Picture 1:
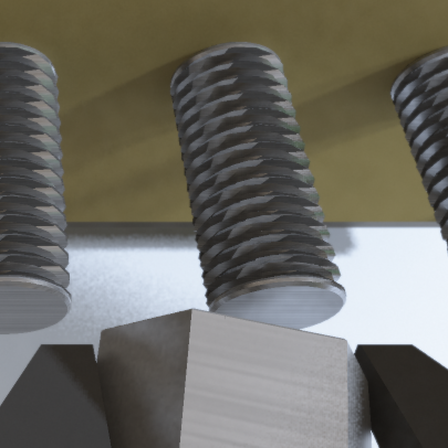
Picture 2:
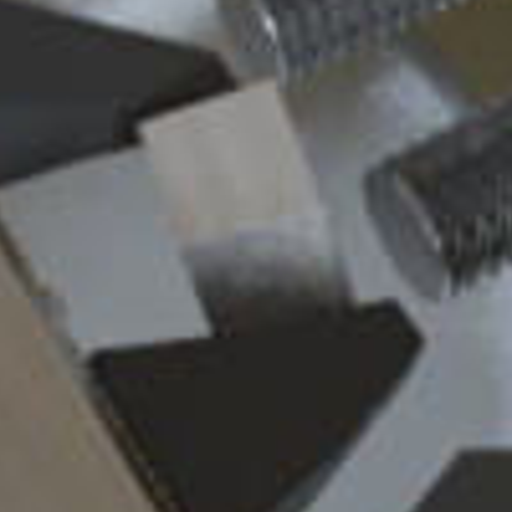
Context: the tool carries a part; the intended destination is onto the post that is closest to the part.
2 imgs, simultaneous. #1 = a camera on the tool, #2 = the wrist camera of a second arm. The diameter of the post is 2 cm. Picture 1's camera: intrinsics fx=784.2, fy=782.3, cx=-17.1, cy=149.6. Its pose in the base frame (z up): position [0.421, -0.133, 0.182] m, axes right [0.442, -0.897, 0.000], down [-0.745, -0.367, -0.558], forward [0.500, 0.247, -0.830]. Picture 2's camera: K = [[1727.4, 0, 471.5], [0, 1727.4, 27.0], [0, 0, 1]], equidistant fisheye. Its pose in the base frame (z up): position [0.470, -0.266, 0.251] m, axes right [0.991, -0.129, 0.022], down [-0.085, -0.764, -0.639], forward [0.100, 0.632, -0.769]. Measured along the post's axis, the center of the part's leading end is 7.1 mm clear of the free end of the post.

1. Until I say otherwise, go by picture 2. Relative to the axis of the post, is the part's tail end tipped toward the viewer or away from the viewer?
Away
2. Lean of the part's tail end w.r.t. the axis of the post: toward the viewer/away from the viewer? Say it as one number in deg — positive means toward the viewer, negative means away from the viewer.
-10.4
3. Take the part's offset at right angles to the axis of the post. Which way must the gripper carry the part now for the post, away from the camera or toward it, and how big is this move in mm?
Toward the camera, 3 mm.
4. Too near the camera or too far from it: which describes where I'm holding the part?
Too far from it.
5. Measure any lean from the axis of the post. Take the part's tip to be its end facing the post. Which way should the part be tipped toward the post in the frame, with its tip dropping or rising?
rising
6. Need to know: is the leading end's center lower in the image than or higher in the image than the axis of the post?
Higher
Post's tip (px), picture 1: (277, 311)
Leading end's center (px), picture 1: (233, 356)
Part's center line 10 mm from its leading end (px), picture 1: (228, 429)
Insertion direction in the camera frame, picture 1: [0.00, -0.83, 0.56]
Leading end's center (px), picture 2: (316, 210)
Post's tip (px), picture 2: (400, 237)
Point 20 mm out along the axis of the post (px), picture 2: (258, 312)
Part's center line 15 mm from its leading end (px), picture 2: (200, 251)
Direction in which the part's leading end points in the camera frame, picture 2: [0.93, -0.32, 0.18]
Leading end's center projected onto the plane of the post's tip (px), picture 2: (365, 185)
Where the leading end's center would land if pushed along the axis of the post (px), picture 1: (224, 307)
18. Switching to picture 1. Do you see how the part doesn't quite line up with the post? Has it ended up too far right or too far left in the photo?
It's ended up too far left.
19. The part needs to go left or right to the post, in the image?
Right
